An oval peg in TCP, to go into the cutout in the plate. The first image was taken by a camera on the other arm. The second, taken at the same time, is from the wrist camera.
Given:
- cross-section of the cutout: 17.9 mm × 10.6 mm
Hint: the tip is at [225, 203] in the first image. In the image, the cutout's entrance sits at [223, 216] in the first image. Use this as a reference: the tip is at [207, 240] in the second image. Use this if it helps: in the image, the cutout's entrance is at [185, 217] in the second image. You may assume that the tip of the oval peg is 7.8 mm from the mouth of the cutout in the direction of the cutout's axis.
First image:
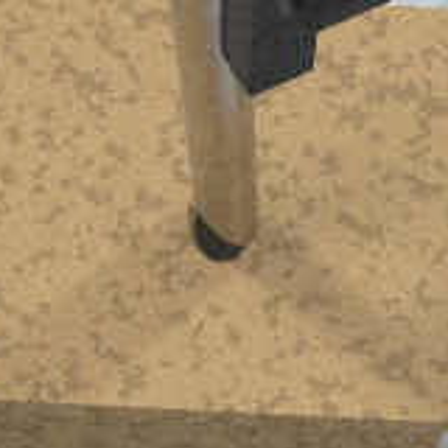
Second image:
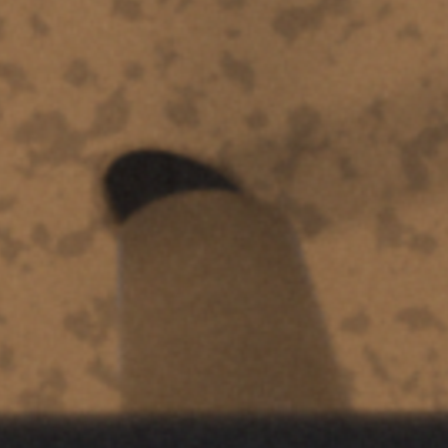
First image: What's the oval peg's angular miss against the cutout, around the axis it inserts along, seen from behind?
31.8 degrees counterclockwise

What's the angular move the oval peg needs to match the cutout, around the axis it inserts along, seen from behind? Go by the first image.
31.8 degrees clockwise

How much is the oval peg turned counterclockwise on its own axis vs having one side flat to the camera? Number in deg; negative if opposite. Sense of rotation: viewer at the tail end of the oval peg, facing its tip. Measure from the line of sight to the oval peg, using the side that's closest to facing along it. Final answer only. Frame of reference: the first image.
24.4

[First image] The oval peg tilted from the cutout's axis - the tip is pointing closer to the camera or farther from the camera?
Farther

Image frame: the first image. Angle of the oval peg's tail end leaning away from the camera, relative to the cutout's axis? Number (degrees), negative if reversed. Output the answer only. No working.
-9.6

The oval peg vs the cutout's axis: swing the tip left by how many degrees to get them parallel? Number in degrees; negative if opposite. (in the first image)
1.4

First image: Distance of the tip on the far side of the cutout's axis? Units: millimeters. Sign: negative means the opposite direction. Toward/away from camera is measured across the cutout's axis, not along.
-3.0

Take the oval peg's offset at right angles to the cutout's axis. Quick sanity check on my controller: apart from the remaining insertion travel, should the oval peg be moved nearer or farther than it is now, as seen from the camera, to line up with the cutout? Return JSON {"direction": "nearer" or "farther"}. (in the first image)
{"direction": "farther"}
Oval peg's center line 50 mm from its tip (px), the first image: [212, 47]
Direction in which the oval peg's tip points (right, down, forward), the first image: [-0.03, 0.20, 0.98]
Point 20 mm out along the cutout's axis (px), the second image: [160, 253]
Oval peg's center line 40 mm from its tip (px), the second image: [230, 378]
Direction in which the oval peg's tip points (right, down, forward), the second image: [-0.12, -0.25, 0.96]
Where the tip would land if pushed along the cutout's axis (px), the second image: [214, 226]
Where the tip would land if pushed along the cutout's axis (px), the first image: [226, 230]
